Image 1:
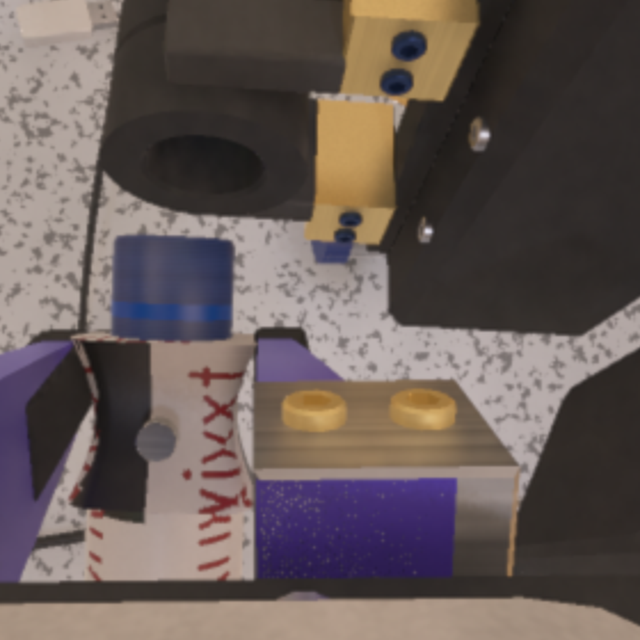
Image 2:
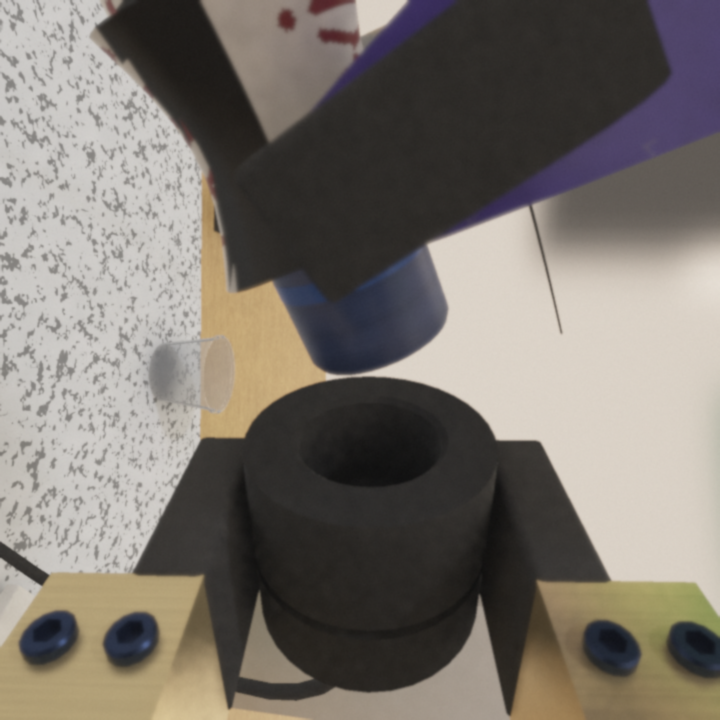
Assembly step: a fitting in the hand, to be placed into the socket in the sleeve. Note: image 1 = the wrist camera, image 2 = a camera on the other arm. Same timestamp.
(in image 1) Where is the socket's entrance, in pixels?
(204, 170)
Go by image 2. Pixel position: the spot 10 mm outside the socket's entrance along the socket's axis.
(369, 373)
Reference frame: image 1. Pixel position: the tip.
(174, 238)
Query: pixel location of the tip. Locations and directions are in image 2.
(380, 335)
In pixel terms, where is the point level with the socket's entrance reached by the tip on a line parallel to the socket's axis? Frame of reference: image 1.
(182, 164)
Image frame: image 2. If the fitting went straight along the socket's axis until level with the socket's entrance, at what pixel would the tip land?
(379, 420)
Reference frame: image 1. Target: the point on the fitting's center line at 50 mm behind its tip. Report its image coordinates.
(165, 539)
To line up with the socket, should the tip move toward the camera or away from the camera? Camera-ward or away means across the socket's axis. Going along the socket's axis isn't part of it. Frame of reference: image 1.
away
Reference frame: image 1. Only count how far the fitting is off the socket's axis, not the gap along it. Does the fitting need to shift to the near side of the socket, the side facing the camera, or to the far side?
far
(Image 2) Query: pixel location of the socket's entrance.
(369, 435)
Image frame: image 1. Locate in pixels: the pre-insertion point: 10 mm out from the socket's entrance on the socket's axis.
(199, 222)
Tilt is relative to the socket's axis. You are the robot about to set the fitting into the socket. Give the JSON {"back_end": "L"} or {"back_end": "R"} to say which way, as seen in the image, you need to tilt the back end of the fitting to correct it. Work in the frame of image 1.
{"back_end": "L"}
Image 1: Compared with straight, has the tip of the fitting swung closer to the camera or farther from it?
closer
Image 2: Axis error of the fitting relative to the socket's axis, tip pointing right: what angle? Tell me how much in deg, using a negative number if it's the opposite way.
21.5
